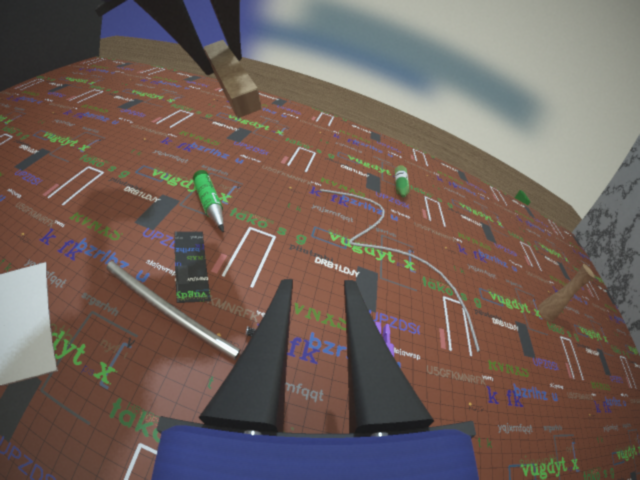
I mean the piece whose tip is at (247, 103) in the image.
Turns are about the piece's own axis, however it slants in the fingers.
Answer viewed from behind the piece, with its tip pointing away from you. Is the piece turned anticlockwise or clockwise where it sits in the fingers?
Anticlockwise
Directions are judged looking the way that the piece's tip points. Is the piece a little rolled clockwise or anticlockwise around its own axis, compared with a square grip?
Anticlockwise
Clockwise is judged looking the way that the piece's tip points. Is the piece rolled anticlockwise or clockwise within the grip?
Anticlockwise
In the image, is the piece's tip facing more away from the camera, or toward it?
Toward
